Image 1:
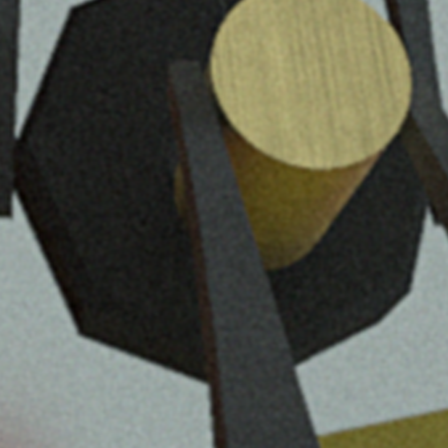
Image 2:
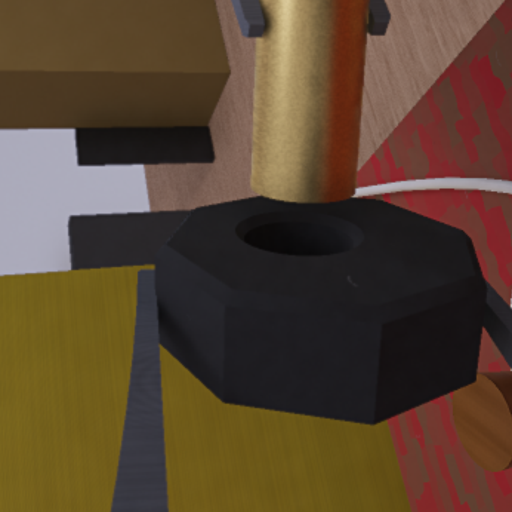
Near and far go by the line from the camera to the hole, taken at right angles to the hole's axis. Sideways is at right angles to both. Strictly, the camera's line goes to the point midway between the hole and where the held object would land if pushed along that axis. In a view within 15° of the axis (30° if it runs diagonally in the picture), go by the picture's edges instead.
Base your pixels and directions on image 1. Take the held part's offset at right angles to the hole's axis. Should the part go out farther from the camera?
Yes

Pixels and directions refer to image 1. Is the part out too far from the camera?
No

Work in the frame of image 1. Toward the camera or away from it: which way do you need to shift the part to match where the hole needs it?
Away

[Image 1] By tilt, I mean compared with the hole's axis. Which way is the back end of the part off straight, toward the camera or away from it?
Toward the camera, by 1.9°.

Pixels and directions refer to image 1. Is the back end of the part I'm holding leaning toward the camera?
Yes.

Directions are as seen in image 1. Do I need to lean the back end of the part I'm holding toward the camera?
No.
